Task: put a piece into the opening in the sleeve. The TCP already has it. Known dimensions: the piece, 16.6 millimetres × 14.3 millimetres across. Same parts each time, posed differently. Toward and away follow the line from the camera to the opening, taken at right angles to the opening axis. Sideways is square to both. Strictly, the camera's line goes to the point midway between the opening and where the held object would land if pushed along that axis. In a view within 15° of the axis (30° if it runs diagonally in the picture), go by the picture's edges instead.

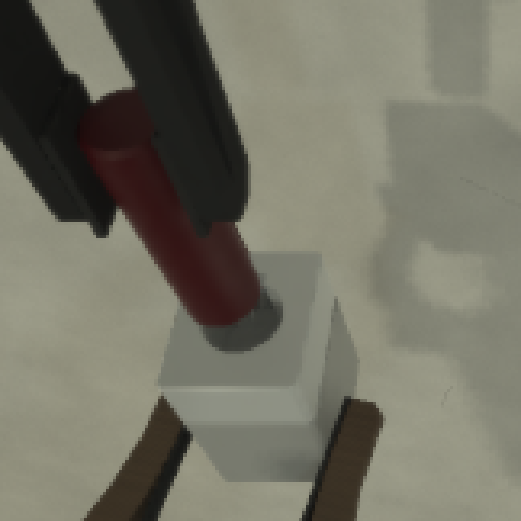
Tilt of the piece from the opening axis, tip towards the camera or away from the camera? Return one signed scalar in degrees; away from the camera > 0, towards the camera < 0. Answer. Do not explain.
1
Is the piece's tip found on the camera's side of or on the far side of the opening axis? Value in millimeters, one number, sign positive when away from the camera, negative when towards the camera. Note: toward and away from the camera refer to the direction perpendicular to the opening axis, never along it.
-1.6
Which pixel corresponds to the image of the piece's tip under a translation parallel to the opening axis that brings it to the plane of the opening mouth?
(239, 325)

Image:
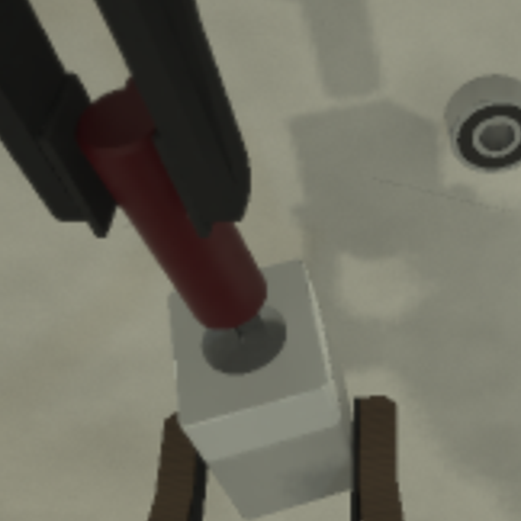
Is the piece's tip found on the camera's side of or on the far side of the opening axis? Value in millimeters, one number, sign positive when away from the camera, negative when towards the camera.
2.8
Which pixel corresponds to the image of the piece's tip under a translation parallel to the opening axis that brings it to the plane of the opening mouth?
(243, 325)

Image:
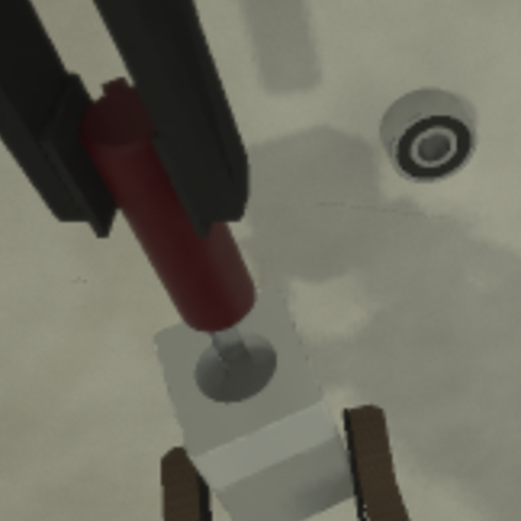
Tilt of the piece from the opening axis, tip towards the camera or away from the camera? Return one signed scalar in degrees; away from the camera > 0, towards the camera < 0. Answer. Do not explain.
0
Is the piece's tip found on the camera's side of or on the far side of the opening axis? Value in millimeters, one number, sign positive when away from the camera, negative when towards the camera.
1.4
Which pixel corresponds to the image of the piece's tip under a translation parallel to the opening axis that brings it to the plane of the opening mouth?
(245, 355)

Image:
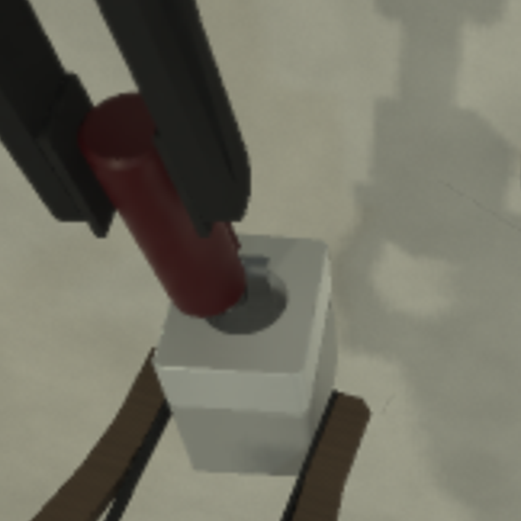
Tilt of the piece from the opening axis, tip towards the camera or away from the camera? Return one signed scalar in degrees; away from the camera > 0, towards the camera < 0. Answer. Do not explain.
5
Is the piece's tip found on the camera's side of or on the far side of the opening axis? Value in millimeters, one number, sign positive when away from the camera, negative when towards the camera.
2.5
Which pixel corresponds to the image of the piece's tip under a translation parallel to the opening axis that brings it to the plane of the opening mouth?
(211, 296)

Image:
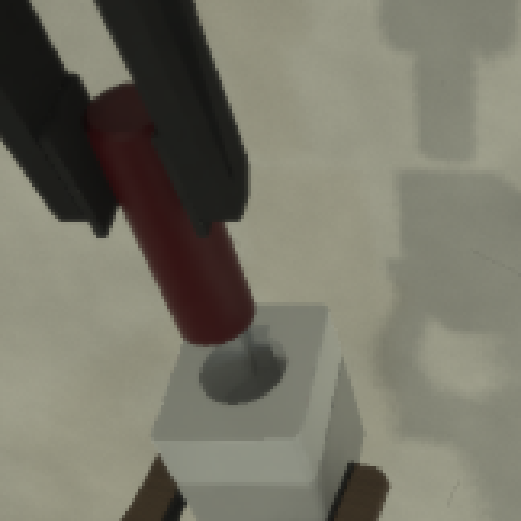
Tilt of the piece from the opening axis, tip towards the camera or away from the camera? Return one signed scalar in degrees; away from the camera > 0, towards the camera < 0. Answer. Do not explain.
0
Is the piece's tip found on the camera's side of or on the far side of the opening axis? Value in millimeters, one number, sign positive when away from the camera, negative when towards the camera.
6.0
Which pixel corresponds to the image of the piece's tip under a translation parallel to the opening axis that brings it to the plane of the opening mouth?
(230, 348)

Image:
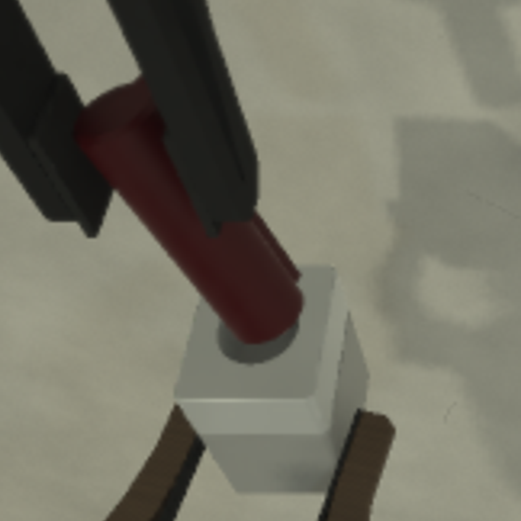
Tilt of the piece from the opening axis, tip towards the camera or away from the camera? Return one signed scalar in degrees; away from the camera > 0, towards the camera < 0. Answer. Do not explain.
-14
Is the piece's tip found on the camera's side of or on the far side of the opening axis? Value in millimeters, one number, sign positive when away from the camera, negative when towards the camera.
-9.4
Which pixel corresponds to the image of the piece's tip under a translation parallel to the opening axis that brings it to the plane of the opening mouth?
(288, 357)

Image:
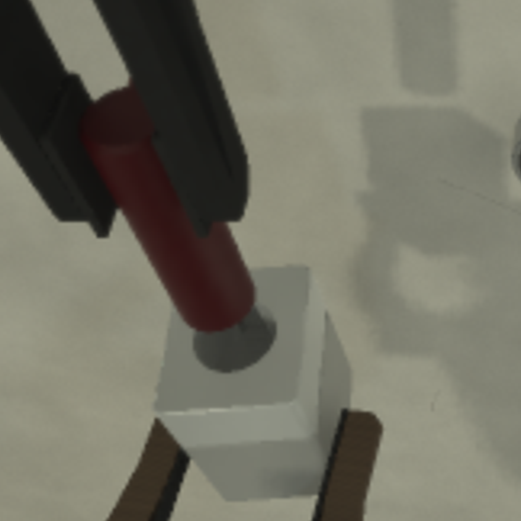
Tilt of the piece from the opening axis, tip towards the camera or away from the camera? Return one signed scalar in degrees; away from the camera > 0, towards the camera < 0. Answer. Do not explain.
-1
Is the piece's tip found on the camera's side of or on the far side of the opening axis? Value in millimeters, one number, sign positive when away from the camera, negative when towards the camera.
0.7
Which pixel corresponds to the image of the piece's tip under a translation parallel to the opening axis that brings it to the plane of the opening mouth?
(235, 331)
